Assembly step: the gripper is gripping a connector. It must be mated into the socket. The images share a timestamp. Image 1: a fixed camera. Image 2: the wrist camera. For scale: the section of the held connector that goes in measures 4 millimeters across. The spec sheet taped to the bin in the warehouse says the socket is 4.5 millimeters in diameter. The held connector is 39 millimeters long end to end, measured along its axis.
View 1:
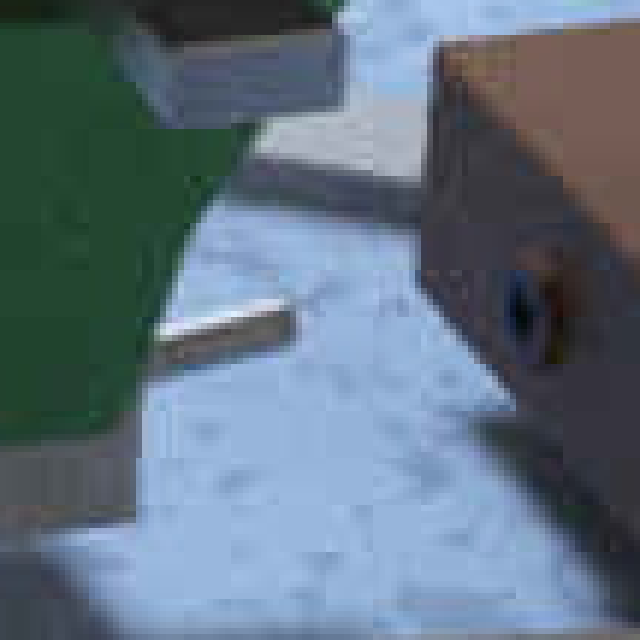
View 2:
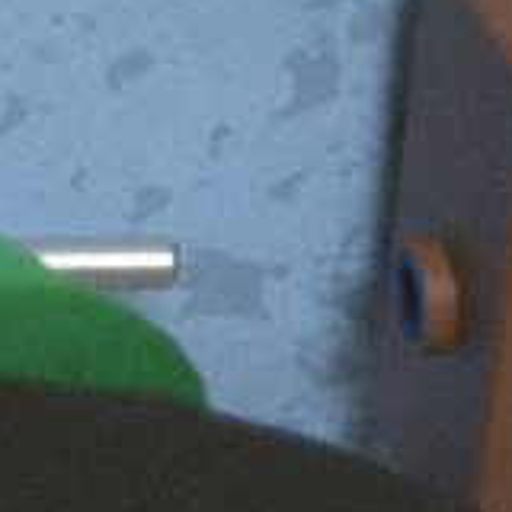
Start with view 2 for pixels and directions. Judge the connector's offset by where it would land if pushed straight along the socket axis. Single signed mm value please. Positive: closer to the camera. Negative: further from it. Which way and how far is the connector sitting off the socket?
2.2
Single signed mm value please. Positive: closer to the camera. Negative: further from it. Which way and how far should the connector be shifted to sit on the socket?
-2.2
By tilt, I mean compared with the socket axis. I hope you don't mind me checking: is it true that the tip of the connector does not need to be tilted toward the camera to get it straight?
Yes
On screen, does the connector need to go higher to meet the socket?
No
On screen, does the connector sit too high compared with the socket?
Yes
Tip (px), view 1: (291, 322)
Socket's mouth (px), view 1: (521, 313)
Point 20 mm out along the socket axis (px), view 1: (274, 346)
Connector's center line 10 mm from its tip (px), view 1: (168, 353)
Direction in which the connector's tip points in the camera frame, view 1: [0.95, -0.23, 0.21]
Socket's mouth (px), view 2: (408, 296)
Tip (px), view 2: (178, 262)
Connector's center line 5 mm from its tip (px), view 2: (109, 263)
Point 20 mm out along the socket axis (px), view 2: (137, 318)
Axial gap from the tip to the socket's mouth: 16.9 mm
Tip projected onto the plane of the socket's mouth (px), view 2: (411, 243)
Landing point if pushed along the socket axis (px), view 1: (497, 294)
